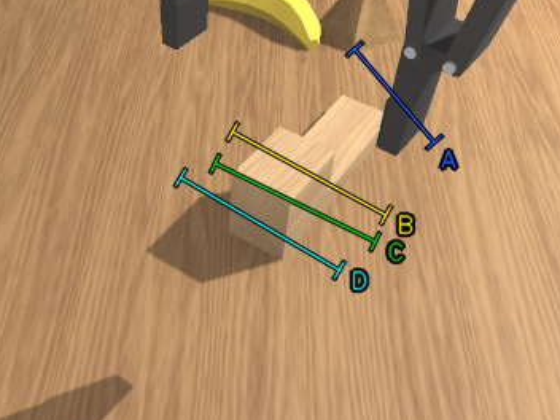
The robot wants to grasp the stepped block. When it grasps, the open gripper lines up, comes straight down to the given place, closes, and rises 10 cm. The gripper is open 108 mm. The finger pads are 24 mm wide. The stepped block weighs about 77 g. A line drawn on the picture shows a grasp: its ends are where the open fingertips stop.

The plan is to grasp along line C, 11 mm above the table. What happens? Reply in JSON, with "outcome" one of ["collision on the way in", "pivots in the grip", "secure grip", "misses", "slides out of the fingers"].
{"outcome": "secure grip"}
